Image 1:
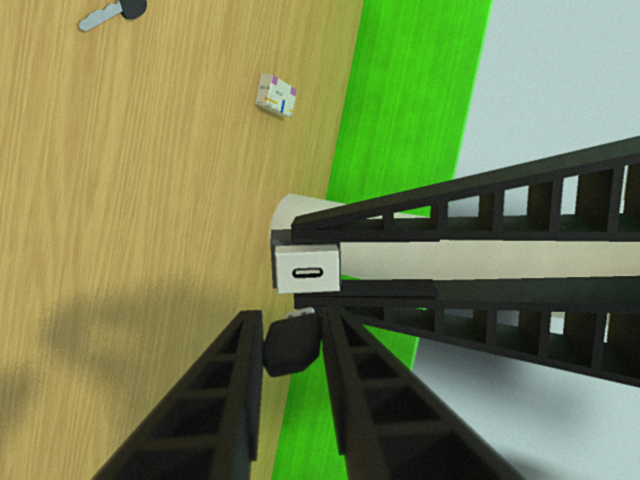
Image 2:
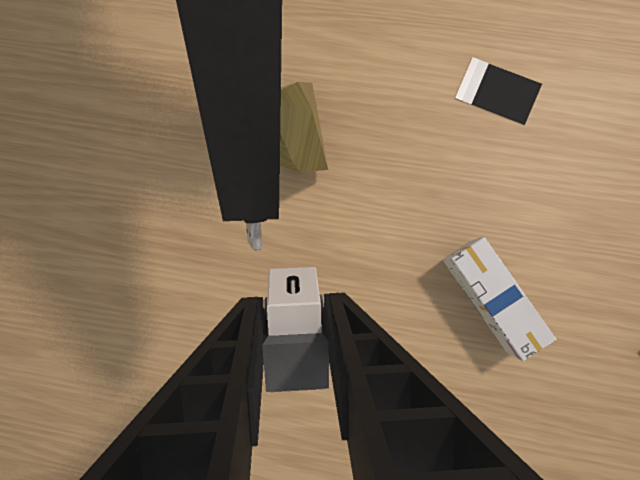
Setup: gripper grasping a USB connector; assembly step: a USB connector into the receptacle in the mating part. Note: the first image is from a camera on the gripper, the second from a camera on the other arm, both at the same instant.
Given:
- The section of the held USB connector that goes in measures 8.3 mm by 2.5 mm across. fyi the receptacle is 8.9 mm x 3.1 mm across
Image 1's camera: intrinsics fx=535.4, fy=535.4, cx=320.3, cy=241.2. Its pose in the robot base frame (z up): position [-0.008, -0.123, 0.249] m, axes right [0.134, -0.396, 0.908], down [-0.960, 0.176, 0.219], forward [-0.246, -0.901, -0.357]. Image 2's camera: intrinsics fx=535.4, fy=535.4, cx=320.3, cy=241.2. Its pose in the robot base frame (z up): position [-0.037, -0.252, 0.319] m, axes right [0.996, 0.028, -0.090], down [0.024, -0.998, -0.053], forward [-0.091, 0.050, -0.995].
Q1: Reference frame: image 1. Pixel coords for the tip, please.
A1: [299, 313]
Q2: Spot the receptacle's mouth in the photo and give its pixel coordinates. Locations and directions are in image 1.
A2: [307, 272]
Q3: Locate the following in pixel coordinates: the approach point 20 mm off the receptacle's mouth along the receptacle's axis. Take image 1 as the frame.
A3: [311, 298]
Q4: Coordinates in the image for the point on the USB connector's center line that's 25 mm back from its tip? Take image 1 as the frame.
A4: [287, 361]
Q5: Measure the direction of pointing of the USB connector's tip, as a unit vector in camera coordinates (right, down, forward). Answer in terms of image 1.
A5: [0.07, -0.30, 0.95]
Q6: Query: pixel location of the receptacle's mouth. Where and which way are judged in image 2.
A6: [293, 284]
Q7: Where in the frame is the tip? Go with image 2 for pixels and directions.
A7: [255, 245]
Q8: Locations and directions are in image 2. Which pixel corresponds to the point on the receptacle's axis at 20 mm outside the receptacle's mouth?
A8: [289, 204]
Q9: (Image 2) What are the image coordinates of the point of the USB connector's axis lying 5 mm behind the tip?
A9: [253, 224]
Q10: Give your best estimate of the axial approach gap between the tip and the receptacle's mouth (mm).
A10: 9.2 mm
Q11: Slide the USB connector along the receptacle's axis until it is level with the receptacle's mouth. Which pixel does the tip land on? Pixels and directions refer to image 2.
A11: [257, 280]
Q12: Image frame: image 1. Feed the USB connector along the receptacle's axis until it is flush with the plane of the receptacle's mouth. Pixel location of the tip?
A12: [298, 301]
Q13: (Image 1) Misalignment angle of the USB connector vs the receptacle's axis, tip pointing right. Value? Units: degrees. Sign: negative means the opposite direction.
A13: 8
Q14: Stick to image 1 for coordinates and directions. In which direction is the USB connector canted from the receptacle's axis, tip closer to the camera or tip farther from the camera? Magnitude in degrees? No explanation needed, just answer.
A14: closer, 2°
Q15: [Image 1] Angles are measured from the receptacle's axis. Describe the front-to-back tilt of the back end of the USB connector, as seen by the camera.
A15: Leaning away from the camera
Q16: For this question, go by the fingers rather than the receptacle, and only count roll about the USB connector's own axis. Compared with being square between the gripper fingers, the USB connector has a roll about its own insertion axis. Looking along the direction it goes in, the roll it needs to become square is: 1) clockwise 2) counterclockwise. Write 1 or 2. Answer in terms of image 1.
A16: 1
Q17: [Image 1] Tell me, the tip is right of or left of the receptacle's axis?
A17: left
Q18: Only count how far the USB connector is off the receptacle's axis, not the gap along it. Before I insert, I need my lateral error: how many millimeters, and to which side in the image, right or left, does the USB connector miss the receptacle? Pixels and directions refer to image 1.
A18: 3.4 mm, left
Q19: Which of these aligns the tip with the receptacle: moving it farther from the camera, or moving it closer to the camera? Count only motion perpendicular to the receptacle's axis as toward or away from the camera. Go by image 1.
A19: closer
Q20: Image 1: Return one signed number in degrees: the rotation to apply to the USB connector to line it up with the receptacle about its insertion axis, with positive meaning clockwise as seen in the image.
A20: 14
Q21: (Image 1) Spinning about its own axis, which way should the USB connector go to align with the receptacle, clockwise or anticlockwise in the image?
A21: It should go clockwise.
